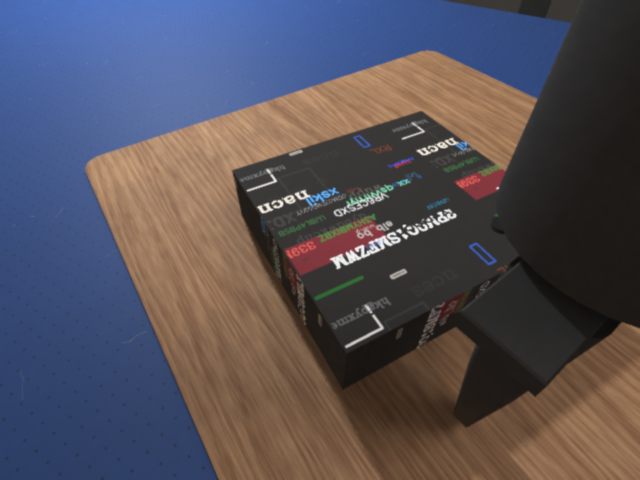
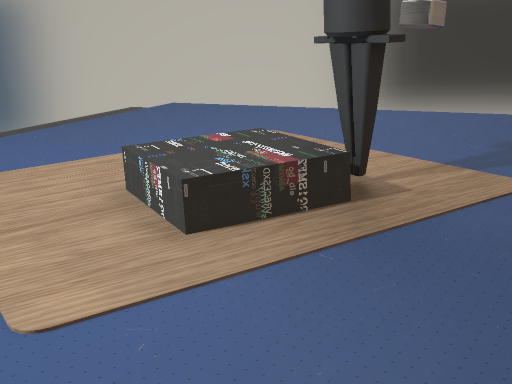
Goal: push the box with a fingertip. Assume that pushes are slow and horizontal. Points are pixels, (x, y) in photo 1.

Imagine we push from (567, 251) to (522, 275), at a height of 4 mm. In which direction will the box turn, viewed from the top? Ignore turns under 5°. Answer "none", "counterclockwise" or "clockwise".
clockwise
